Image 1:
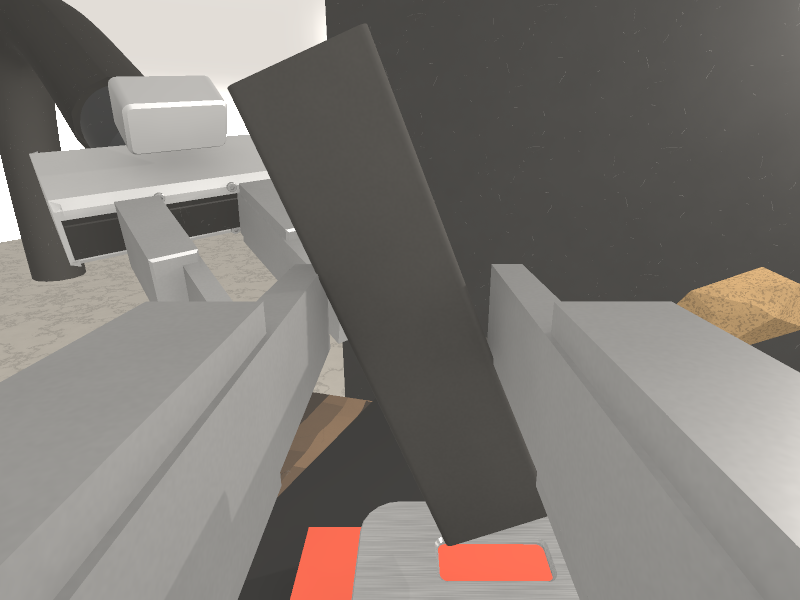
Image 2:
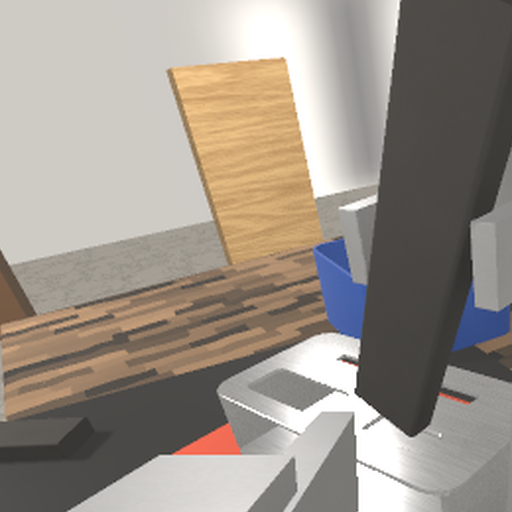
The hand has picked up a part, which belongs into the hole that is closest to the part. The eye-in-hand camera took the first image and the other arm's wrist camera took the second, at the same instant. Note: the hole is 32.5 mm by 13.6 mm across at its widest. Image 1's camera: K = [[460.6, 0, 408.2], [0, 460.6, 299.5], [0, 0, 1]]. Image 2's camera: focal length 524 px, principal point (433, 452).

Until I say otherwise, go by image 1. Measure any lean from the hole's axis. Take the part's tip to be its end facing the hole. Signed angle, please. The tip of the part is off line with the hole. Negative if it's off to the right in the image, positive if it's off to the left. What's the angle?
-21°

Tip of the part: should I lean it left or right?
Left.

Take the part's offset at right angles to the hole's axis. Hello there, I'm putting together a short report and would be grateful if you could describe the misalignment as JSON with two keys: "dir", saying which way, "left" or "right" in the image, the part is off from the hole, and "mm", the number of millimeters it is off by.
{"dir": "left", "mm": 0.7}

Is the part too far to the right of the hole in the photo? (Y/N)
N

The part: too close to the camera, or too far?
Too far

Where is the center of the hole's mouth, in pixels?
(493, 558)

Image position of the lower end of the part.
(494, 514)

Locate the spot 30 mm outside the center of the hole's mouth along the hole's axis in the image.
(500, 474)

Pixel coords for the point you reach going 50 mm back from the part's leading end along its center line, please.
(433, 371)

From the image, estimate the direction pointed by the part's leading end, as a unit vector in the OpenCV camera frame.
[0.37, 0.88, 0.29]

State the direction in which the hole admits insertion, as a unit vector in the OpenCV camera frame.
[0.00, 0.95, 0.33]

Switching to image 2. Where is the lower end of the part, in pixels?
(392, 407)

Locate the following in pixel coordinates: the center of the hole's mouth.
(401, 432)

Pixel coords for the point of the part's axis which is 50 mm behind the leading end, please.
(413, 301)

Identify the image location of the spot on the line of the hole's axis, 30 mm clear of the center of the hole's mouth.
(391, 366)

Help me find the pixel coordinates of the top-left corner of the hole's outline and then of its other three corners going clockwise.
(361, 428), (383, 413), (442, 436), (420, 453)

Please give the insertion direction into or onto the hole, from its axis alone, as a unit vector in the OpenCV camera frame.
[0.09, 0.80, 0.59]

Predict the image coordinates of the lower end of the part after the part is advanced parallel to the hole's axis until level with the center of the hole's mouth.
(396, 435)

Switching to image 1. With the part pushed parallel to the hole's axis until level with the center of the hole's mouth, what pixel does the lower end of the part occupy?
(491, 550)
